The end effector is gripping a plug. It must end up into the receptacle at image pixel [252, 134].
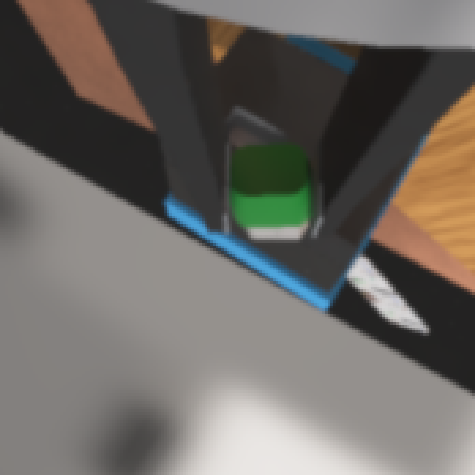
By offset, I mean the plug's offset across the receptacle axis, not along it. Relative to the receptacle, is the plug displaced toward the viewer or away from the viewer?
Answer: Toward the viewer
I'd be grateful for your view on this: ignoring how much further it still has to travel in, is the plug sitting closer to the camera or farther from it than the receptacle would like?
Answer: closer
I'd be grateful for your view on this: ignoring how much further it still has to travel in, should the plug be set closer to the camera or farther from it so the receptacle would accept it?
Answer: farther
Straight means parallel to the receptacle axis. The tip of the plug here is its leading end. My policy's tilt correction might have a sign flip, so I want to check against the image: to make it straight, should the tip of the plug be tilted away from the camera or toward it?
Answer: The tip should be tilted away from the camera.
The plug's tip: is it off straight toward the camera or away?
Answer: Toward, by 6°.
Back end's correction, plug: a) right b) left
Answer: a
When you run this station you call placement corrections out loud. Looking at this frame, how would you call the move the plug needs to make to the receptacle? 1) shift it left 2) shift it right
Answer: 1
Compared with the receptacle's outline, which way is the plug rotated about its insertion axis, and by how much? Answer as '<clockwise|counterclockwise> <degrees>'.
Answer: counterclockwise 31
